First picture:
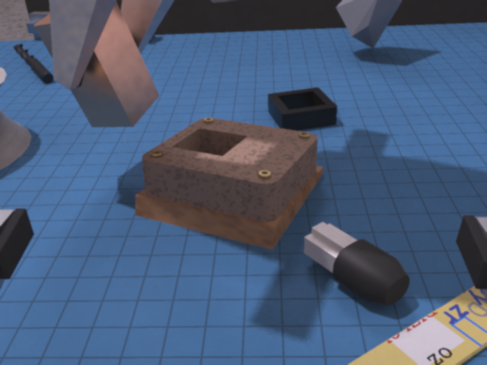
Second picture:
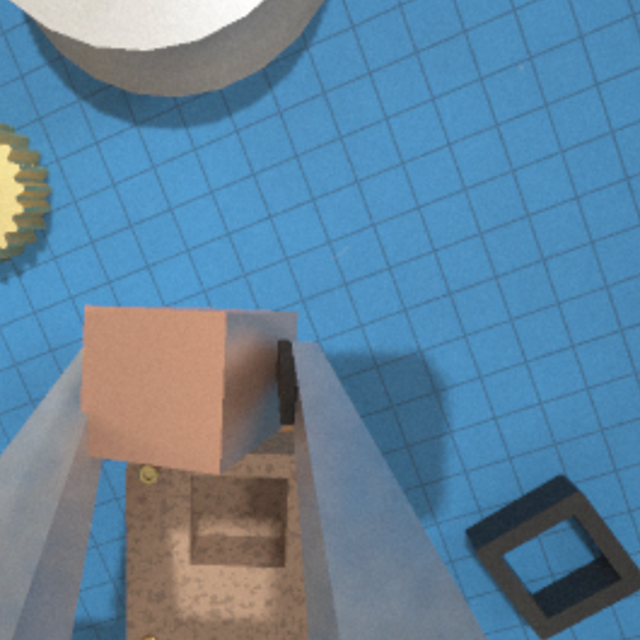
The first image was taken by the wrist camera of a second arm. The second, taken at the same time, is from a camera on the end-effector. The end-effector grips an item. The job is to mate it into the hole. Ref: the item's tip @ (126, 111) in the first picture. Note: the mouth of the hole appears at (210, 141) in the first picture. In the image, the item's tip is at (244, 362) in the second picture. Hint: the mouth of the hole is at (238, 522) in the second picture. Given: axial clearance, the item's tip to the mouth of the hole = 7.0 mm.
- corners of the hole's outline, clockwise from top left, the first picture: (171, 146), (199, 128), (247, 136), (222, 156)
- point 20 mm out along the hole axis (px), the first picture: (208, 93)
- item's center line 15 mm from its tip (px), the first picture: (110, 81)
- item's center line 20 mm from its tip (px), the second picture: (212, 370)
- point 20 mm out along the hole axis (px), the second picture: (239, 572)
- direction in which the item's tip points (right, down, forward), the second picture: [0.35, 0.01, 0.94]
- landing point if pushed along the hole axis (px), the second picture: (243, 353)
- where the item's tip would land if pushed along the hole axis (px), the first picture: (127, 126)
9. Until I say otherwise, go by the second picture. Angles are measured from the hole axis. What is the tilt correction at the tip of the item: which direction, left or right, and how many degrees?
Left, 18°
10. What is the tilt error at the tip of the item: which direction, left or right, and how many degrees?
Right, 18°
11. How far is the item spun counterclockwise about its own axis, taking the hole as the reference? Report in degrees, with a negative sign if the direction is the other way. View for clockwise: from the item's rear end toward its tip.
0
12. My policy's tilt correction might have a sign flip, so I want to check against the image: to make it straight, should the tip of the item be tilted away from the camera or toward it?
The tip should be tilted toward the camera.
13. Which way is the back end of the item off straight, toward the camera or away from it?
Toward the camera, by 11°.
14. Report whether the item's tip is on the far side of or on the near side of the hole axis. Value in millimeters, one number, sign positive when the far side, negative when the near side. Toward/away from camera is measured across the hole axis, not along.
-40.5
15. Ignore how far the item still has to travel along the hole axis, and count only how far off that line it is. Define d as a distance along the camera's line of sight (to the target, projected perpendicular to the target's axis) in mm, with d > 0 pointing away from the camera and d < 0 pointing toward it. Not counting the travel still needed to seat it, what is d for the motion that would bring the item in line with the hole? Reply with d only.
40.5
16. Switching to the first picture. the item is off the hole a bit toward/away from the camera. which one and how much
away, 23.0 mm
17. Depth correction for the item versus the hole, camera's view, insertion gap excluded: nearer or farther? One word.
nearer
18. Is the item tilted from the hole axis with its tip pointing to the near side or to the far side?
far side
